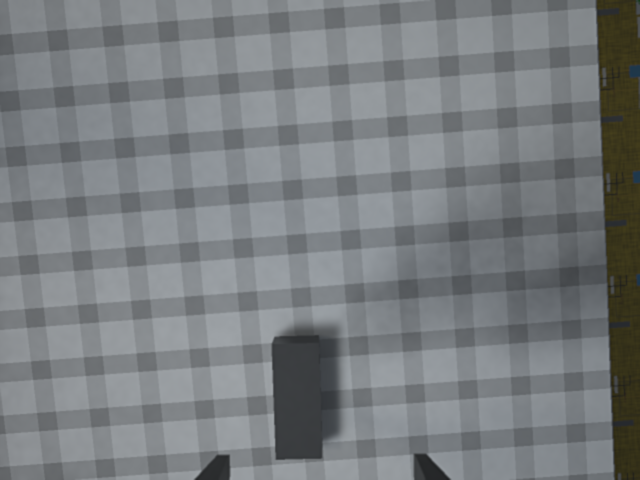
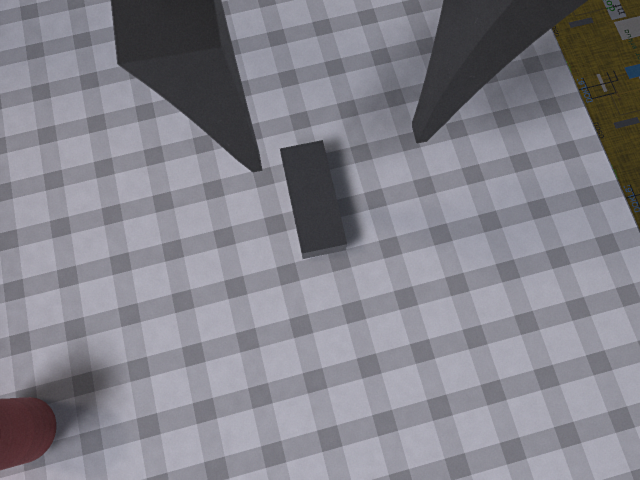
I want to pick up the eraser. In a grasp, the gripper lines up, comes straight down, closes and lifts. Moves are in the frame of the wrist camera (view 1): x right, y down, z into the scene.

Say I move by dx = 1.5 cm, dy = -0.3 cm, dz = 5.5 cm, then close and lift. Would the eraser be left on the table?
Yes.
